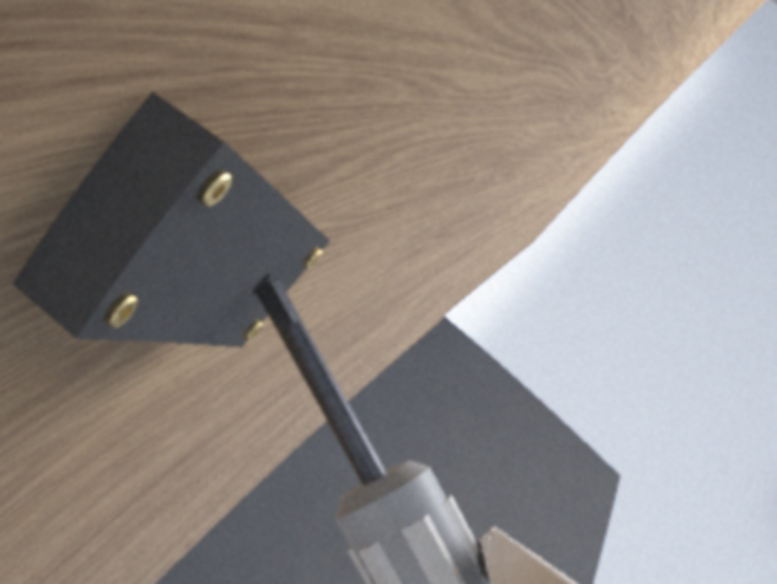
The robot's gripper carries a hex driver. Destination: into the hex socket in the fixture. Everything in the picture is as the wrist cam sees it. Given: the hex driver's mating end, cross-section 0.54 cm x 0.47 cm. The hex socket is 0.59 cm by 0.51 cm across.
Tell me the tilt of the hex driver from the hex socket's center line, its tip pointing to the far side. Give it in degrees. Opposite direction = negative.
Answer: -1
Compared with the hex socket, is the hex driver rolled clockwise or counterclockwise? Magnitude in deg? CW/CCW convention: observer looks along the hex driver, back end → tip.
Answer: Can't tell exactly from this view: somewhere between 10° clockwise and 26° counterclockwise. A closer look or another angle would help.
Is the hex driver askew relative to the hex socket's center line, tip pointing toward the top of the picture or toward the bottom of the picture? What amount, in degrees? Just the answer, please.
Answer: 21° up
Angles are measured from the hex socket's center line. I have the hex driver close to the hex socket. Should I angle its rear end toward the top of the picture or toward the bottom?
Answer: Top
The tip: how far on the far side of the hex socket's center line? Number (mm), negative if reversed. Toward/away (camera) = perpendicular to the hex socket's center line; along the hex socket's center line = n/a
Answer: 0.3
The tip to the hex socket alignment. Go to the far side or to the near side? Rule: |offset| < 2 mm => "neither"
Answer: neither
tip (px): (266, 285)
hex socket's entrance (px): (261, 284)
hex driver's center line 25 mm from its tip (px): (326, 393)
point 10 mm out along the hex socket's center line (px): (298, 314)
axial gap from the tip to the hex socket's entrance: 1.0 mm
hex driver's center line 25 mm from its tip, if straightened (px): (362, 364)
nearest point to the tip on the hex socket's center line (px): (264, 287)
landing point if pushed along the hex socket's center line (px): (263, 282)
